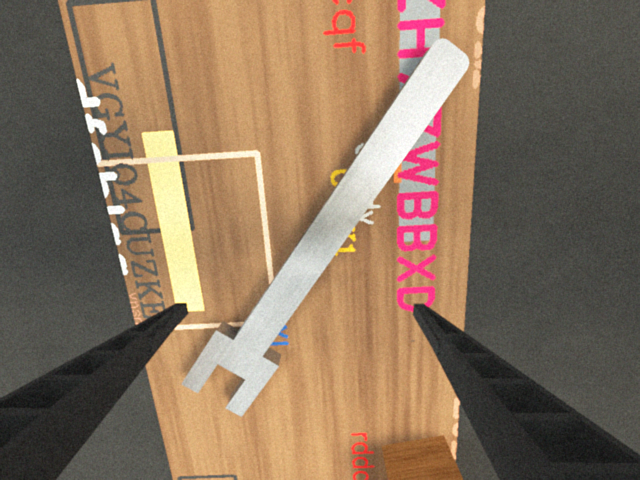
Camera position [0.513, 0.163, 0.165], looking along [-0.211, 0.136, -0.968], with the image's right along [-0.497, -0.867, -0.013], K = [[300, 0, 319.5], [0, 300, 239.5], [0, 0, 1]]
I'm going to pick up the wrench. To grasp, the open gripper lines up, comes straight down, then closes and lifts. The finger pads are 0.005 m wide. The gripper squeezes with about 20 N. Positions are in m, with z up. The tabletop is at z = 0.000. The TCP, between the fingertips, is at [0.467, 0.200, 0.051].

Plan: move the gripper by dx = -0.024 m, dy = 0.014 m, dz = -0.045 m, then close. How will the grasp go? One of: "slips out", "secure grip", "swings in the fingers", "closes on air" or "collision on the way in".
swings in the fingers
